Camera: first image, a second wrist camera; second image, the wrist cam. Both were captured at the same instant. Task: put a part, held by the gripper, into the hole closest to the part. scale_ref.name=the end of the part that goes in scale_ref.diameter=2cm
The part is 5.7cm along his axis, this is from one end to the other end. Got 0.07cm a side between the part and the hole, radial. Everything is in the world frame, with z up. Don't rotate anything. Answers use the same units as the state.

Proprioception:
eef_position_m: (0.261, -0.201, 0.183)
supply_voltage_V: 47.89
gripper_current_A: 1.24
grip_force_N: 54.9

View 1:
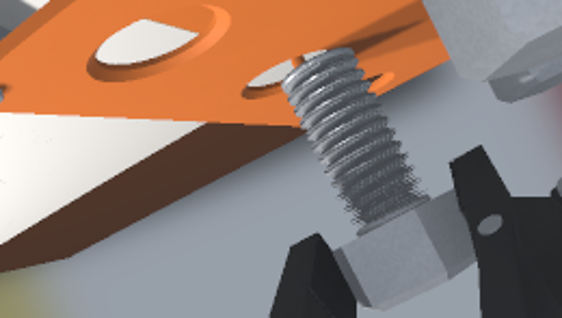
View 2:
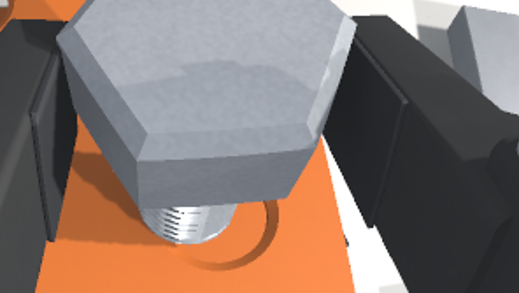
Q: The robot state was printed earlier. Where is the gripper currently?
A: (0.261, -0.201, 0.183)
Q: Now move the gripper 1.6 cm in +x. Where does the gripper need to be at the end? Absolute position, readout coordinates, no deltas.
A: (0.277, -0.201, 0.183)
